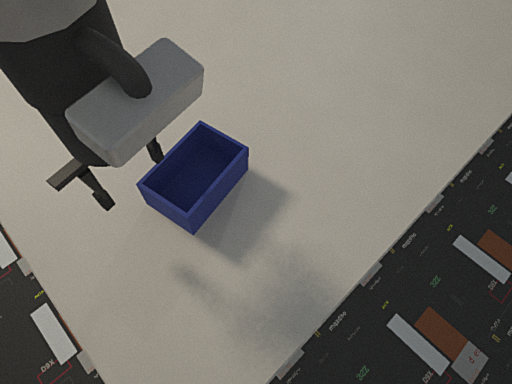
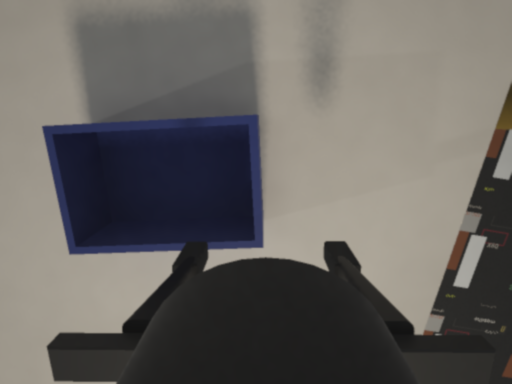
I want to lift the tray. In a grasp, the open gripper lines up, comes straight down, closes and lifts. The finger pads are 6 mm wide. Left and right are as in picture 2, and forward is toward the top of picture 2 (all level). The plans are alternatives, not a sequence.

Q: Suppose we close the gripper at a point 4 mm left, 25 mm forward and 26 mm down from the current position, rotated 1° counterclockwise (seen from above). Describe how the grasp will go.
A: It's held firmly, and lifts cleanly.

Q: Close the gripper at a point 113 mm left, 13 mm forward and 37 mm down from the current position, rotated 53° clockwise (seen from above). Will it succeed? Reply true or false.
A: false

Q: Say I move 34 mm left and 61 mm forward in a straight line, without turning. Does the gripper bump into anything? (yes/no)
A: no

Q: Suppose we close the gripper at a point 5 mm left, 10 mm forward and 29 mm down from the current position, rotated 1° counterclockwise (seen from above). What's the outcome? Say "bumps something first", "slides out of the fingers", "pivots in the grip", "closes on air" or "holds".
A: holds

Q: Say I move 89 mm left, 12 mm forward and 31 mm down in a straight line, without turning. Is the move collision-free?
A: No.
